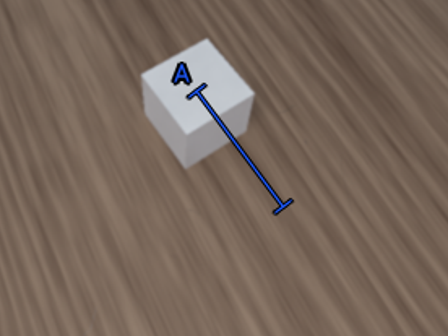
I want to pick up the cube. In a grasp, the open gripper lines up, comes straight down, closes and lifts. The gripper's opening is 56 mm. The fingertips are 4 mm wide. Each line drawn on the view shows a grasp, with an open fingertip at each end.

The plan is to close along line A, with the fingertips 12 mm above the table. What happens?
A finger hits the cube on the way in.
